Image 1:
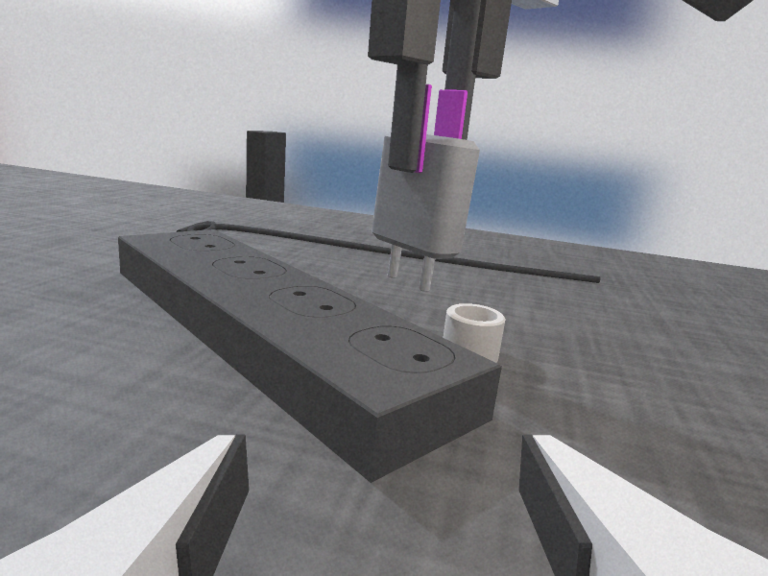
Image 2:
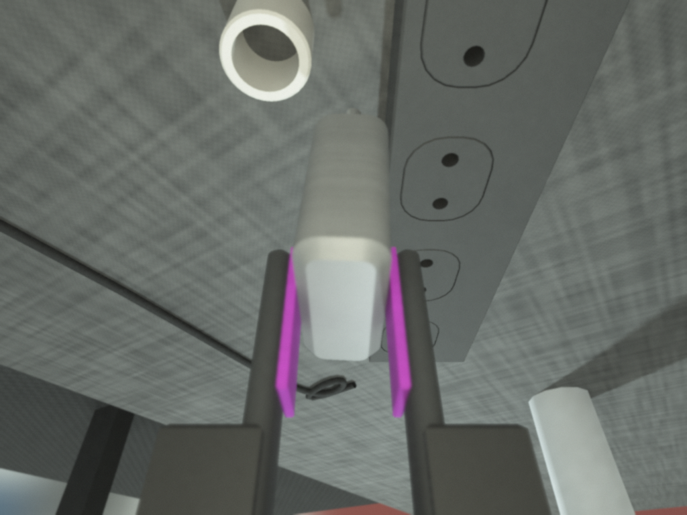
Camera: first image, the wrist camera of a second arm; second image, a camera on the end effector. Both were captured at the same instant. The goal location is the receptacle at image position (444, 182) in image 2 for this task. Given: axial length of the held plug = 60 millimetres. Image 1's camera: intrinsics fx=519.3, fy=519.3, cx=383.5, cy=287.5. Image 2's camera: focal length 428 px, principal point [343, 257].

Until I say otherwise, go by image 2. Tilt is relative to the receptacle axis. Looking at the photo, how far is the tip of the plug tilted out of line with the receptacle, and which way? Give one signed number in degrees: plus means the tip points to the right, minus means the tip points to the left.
3°

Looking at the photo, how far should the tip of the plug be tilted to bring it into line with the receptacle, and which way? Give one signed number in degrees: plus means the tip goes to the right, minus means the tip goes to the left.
-3°

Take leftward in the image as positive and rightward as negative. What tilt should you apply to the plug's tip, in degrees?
3°

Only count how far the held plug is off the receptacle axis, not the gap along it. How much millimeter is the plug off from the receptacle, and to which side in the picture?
26.5 mm to the left

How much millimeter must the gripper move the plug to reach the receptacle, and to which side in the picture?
26.5 mm to the right

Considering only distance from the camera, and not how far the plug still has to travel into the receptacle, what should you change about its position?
Move it farther from the camera

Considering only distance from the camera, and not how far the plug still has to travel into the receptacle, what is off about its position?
It is too close to the camera

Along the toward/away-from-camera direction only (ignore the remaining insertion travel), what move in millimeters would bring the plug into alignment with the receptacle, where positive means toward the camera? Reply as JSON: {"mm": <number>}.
{"mm": -28.4}
